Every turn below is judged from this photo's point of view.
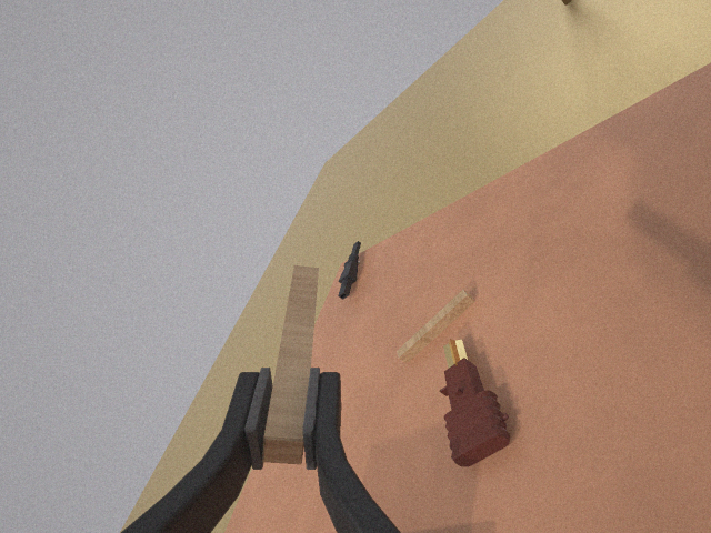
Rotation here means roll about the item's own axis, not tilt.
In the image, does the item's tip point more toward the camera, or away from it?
Away
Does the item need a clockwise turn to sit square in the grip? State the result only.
No
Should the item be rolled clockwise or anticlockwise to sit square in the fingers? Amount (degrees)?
9 degrees anticlockwise
